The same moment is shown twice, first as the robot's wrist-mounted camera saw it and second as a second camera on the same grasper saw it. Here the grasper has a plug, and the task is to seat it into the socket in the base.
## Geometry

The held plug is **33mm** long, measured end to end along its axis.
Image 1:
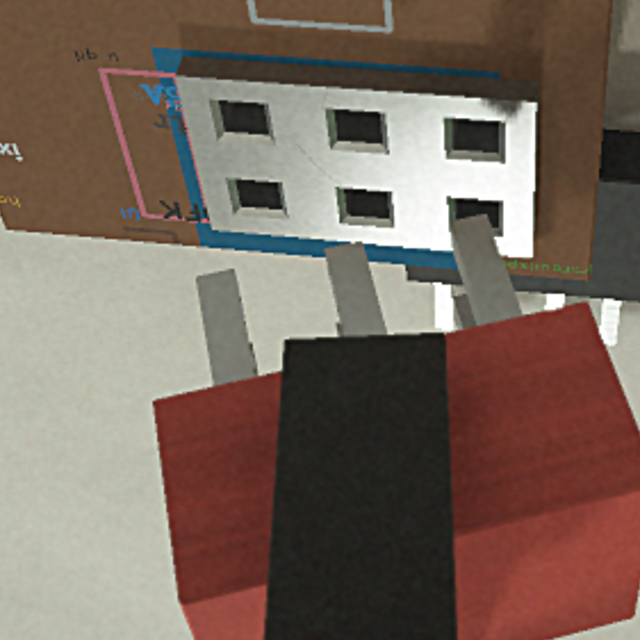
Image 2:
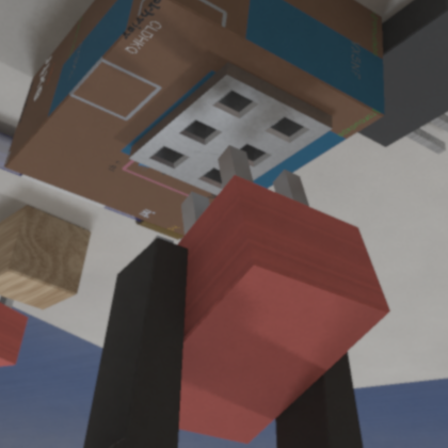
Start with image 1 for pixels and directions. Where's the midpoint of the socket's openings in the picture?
(361, 171)
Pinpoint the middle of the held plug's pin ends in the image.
(349, 294)
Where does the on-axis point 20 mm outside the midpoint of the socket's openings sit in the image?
(325, 326)
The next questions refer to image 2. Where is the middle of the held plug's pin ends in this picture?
(222, 212)
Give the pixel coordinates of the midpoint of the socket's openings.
(225, 144)
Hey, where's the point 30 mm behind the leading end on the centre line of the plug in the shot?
(247, 348)
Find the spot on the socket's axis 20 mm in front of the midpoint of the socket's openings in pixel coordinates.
(214, 235)
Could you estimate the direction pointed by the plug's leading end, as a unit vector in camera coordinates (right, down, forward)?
[-0.17, -0.60, 0.78]
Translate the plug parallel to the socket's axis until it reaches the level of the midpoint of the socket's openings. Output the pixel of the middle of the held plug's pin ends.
(230, 141)
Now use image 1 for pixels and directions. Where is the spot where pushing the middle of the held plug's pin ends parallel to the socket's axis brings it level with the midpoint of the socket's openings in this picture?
(376, 172)
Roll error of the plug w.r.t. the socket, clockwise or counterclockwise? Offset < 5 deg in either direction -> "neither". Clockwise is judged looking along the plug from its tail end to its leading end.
neither
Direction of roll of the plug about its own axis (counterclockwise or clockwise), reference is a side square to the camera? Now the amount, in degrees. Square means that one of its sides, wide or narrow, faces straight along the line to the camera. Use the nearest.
clockwise, 4 deg
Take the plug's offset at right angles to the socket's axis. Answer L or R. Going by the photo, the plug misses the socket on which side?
R
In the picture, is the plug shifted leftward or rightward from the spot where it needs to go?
It's shifted rightward.
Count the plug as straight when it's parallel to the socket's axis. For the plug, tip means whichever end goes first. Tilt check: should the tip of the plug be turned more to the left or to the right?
right
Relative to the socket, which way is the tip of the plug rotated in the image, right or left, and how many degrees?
Left, 22 degrees
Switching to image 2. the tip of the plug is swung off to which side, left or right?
left
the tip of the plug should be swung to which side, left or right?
right
